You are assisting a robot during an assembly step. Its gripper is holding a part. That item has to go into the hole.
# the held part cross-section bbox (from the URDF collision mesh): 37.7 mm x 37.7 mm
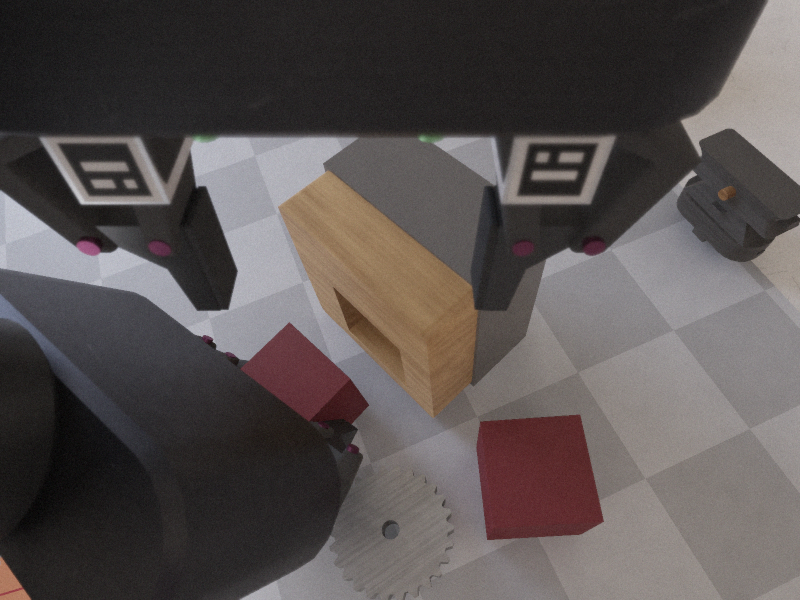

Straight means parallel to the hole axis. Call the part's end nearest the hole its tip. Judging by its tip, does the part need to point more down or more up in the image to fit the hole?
down
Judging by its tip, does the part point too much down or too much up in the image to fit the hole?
up
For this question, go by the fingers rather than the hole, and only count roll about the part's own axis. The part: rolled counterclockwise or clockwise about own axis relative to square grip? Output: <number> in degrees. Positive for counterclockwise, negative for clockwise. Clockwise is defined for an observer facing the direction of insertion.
-4.3
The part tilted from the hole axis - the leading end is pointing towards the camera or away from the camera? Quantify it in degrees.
Towards, 2.8 deg
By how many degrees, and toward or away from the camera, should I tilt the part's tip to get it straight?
2.8 degrees, away from the camera.
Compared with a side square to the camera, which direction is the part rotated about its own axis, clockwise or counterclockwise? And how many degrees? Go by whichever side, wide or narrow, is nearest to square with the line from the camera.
Counterclockwise, 25.1 deg
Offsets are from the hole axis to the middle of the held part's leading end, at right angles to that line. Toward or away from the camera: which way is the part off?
Away from the camera
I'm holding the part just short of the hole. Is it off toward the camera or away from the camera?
It's off away from the camera.
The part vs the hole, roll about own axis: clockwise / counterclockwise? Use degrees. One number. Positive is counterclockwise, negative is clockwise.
0.5
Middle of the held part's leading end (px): [330, 365]
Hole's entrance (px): [371, 338]
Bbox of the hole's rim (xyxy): [332, 286, 407, 387]
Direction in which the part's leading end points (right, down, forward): [0.68, -0.69, 0.24]
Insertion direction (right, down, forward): [0.73, -0.62, 0.29]
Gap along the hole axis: 20.0 mm
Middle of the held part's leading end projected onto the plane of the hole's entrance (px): [365, 335]
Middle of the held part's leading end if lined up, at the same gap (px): [336, 369]
